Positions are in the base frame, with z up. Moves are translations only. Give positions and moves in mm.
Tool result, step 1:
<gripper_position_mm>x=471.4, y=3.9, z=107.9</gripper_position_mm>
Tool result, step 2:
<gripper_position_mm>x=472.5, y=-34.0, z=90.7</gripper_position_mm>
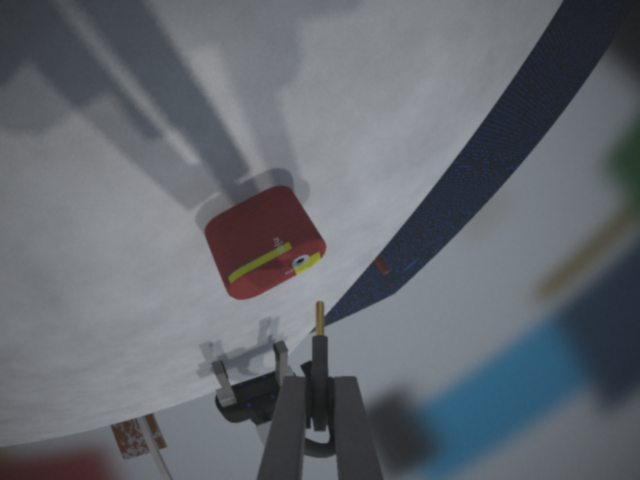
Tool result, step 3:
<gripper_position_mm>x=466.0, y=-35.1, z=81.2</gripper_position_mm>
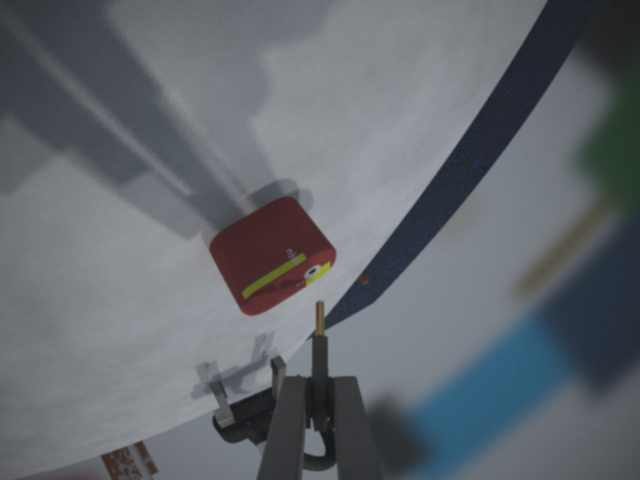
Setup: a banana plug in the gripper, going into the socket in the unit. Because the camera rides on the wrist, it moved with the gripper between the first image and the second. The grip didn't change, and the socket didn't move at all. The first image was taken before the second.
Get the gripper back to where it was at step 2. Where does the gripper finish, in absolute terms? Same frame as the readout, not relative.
x=472.5, y=-34.0, z=90.7
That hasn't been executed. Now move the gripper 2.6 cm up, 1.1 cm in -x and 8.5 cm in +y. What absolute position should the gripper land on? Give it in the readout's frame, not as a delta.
x=455.0, y=49.9, z=107.2
